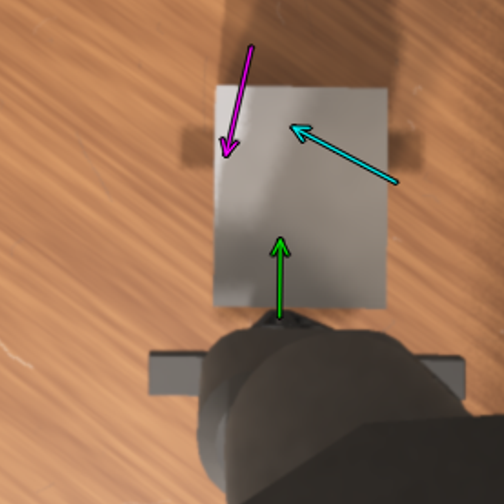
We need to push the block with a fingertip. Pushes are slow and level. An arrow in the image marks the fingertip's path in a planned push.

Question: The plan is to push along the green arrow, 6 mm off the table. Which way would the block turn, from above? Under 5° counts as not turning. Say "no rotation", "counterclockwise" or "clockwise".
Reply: no rotation
